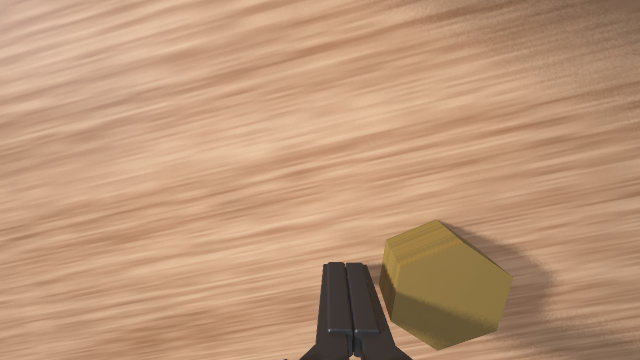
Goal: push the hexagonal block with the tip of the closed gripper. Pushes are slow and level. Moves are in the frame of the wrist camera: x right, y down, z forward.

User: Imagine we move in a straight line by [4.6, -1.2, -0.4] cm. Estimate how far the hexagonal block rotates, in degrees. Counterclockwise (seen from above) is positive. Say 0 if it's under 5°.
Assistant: -35
